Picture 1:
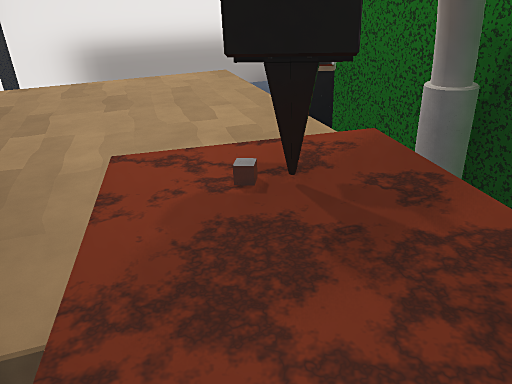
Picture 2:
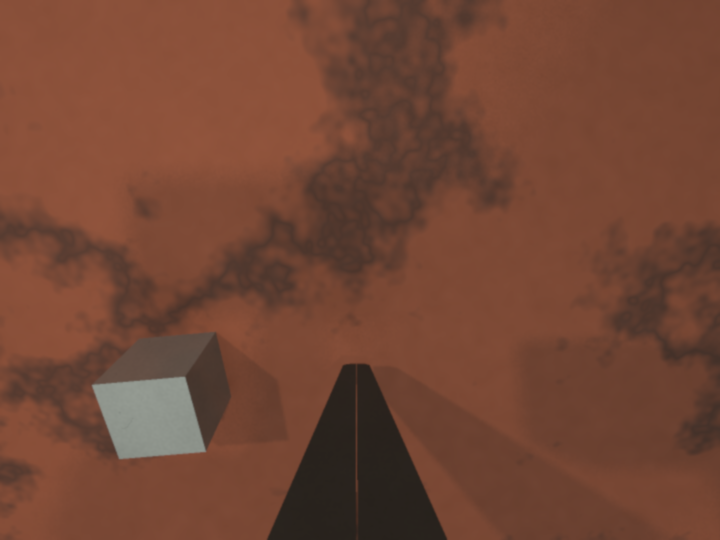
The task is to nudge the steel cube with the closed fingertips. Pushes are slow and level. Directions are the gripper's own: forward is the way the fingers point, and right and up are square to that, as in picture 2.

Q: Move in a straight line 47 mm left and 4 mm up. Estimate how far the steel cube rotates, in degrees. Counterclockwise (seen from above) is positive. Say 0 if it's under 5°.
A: 33
